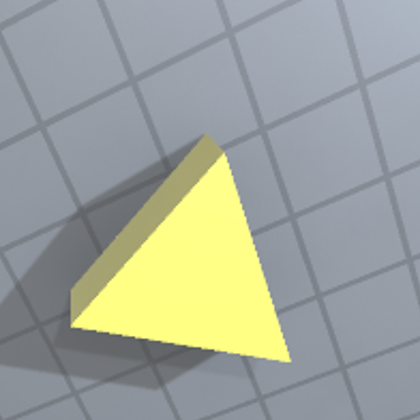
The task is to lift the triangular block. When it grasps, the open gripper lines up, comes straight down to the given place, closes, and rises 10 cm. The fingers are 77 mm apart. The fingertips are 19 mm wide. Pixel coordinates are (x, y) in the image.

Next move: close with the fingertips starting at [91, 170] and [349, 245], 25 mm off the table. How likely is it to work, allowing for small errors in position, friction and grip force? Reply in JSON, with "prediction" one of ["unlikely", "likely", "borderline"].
{"prediction": "borderline"}
